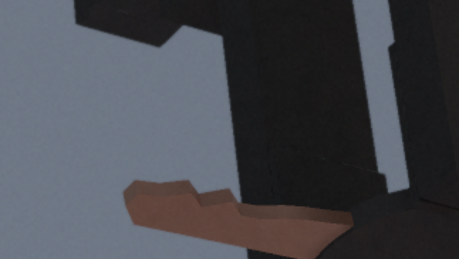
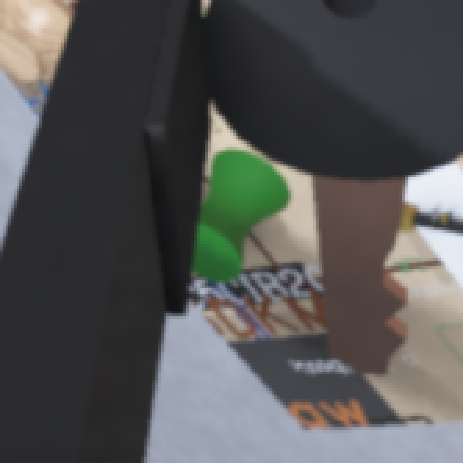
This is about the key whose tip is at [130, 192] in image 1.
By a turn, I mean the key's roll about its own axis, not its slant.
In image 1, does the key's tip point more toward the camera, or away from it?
Toward
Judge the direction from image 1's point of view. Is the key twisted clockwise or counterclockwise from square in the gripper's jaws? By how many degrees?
Counterclockwise, 5 deg
